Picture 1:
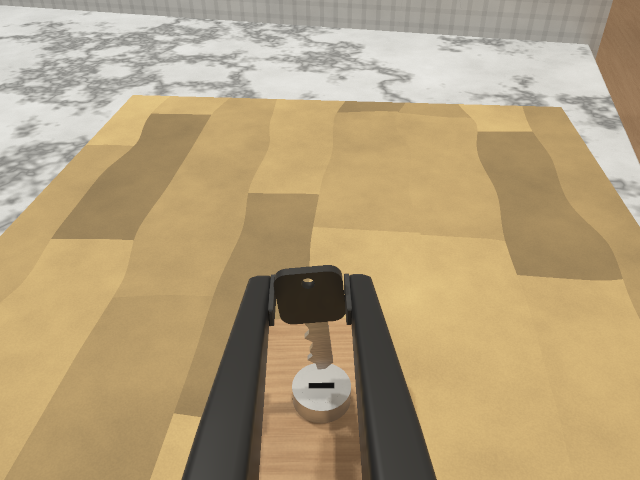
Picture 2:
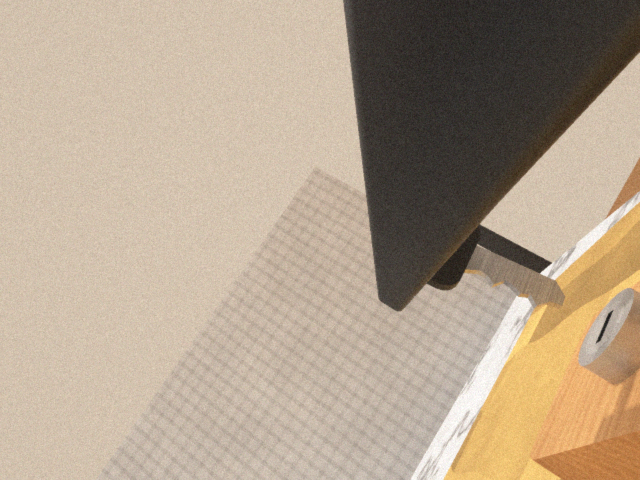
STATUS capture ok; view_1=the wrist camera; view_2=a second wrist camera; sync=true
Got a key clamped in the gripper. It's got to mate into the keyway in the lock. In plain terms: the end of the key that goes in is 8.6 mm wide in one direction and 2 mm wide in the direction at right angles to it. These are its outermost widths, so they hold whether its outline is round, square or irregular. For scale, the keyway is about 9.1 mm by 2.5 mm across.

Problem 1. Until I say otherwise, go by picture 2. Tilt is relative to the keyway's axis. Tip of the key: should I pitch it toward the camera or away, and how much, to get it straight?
Toward, 2.8°
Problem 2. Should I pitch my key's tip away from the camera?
No.
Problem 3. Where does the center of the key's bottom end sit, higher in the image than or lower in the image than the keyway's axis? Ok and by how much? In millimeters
higher, 0.1 mm
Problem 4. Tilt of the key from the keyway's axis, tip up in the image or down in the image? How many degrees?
up, 4.7°
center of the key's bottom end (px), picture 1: (321, 366)
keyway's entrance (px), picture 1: (321, 385)
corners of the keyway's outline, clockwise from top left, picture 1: (308, 383), (334, 382), (334, 388), (308, 388)
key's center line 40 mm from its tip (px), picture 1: (307, 278)
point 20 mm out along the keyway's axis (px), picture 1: (321, 346)
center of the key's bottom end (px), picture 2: (562, 302)
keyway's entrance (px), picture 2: (604, 326)
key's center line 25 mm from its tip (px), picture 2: (460, 256)
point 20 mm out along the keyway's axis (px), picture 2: (522, 281)
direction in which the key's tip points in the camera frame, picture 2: [0.87, 0.42, -0.25]
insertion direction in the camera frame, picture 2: [0.82, 0.50, -0.29]
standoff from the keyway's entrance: 10.1 mm
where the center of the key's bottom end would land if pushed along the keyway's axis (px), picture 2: (605, 326)
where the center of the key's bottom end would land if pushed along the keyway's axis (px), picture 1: (321, 385)
